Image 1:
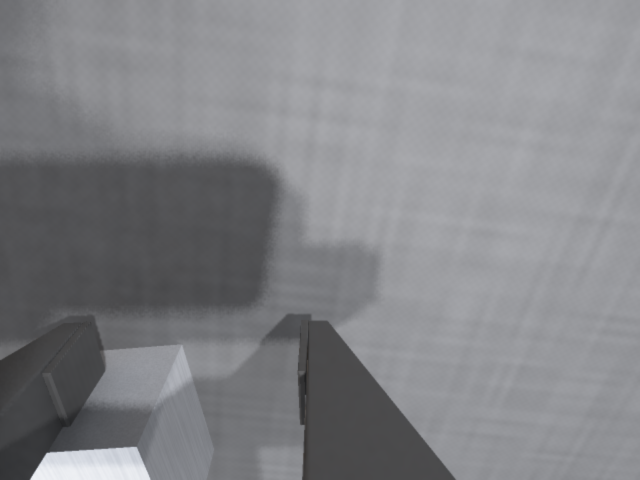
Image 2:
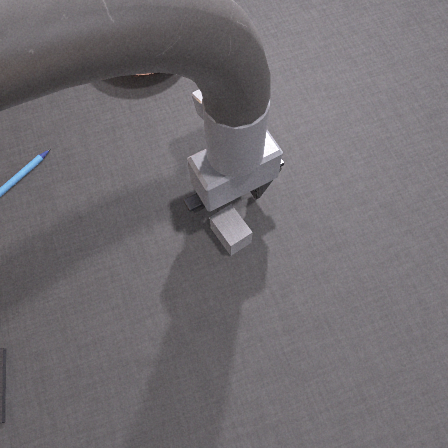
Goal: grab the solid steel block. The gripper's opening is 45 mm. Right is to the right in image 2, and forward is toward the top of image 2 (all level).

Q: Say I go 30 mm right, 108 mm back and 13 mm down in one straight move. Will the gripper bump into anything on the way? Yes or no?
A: Yes
